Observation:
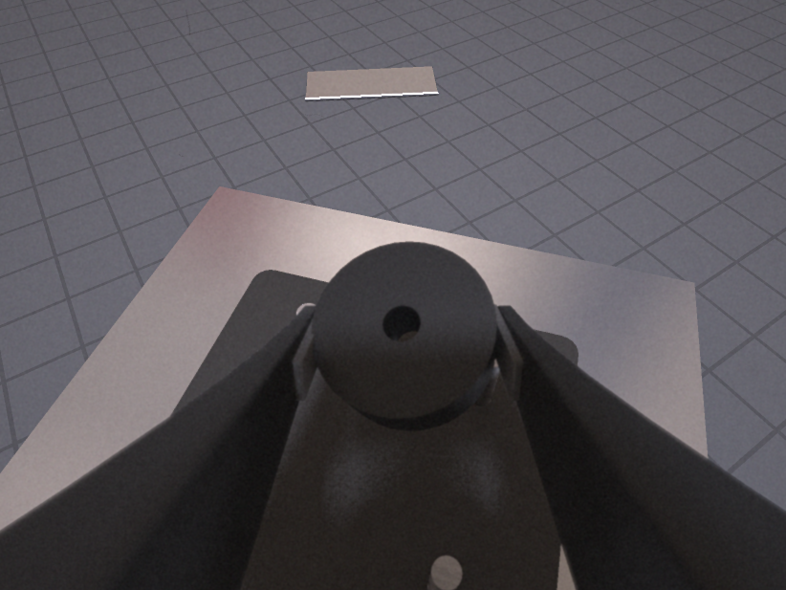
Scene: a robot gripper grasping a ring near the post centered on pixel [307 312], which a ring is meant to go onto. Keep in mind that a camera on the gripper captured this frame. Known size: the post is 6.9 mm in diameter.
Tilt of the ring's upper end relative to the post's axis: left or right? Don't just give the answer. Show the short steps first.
Leading end at (412, 347)
10 mm back along its center line: (406, 334)
If it were straight, that would be at (413, 326)
The difference has a component of 7.9 px left
At about 4.11 px/mm, that's 7.9 / 4.11 = 1.9 mm
Its upper end leans asin(1.9 / 10) = 11° that way, so its leading end points right
So: left
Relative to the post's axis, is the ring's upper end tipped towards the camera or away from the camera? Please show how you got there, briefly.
Leading end at (412, 347)
10 mm back along its center line: (406, 334)
If it were straight, that would be at (413, 326)
The difference has a component of 6.6 px towards the camera
At about 3.51 px/mm, that's 6.6 / 3.51 = 1.9 mm
Its upper end leans asin(1.9 / 10) = 11° that way, so its leading end points away from the camera
So: towards
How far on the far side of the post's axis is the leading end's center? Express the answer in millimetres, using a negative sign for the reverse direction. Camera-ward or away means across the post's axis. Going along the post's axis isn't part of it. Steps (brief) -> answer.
Leading end at (412, 347), post at (307, 312)
Gap along the axis ≈ 14.8 mm
Pushed straight on, it lands at (412, 374)
Its miss has a component of 78.1 px towards the camera
Scale that way ≈ 2.87 px/mm
Offset = 78.1 / 2.87 = 27.2 mm
So: -27.2
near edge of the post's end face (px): (308, 321)
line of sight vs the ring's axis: 20 deg
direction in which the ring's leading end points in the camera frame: [0.15, 0.39, 0.91]
